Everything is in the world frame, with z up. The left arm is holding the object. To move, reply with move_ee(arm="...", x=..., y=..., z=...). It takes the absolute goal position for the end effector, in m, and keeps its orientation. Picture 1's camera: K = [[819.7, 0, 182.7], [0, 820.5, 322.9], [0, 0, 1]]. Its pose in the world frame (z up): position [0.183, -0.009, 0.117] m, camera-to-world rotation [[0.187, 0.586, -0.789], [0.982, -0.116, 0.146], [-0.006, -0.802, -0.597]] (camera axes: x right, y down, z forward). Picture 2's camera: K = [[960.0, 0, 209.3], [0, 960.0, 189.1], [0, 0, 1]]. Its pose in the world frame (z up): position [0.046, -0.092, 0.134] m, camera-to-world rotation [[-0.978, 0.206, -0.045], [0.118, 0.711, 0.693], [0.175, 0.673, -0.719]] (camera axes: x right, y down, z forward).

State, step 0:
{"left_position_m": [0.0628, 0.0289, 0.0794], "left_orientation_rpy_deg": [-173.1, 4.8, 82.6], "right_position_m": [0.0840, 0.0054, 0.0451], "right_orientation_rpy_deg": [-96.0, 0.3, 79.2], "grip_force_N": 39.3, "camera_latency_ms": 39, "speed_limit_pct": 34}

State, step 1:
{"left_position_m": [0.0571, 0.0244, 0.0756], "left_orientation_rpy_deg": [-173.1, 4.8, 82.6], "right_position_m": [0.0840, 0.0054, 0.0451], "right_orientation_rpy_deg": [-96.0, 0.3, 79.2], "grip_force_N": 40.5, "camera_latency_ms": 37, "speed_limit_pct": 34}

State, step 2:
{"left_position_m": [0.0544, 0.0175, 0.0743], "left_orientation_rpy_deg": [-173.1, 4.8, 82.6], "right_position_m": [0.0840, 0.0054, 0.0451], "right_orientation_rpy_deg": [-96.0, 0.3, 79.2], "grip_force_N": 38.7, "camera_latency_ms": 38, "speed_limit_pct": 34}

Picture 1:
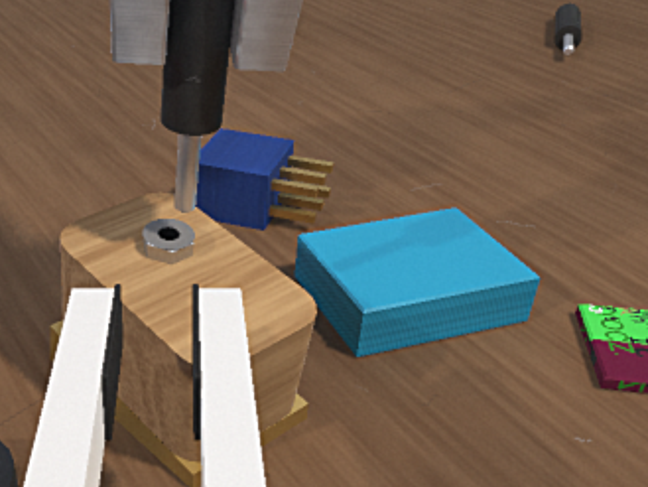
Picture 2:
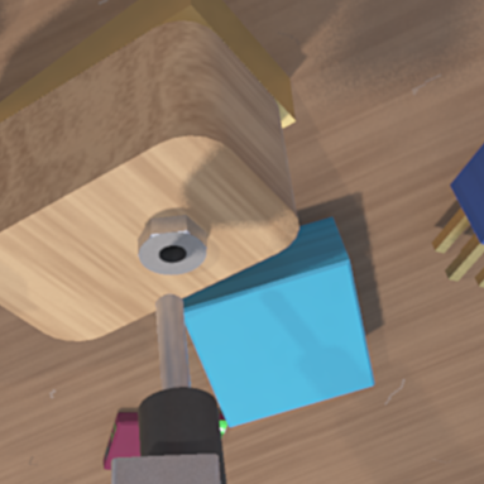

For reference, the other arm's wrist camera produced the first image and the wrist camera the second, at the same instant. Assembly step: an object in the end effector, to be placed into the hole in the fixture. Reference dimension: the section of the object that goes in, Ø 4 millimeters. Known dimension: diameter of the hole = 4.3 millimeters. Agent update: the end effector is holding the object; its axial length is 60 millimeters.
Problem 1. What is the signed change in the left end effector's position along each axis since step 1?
[-0.0027, -0.0069, -0.0013]

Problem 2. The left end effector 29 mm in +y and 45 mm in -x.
move_ee(arm="left", x=0.0094, y=0.0465, z=0.0743)
